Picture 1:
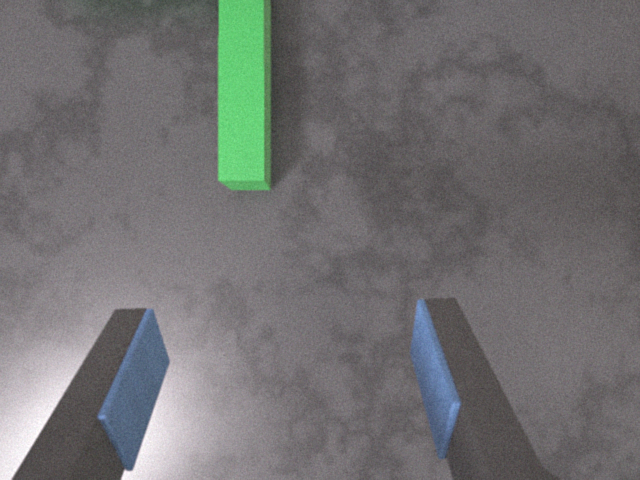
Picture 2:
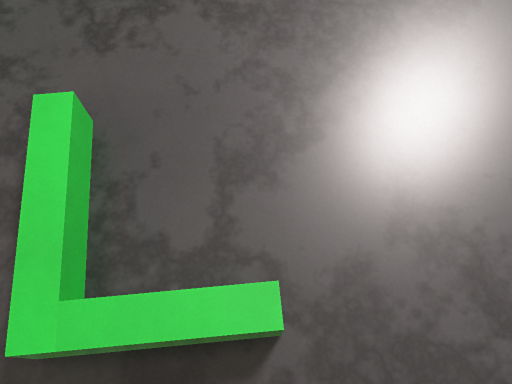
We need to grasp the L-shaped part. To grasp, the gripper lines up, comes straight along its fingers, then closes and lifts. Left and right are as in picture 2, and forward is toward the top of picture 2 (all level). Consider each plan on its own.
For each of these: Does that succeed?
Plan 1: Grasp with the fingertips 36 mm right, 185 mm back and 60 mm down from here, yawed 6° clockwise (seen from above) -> No.
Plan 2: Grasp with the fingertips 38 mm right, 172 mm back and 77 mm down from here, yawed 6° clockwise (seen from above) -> No.
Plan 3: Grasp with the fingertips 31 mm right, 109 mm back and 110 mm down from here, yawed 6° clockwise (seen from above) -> Yes.
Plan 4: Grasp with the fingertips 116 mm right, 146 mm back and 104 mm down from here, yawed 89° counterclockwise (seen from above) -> No.
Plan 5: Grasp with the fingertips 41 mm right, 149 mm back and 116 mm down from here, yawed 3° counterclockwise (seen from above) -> Yes.
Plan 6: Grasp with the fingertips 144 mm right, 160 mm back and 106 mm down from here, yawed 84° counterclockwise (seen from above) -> Yes.
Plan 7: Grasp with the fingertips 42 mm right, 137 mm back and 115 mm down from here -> Yes.
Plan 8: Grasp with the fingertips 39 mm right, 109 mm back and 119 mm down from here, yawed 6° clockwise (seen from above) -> Yes.
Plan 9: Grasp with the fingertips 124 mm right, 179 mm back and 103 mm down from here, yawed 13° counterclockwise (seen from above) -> No.
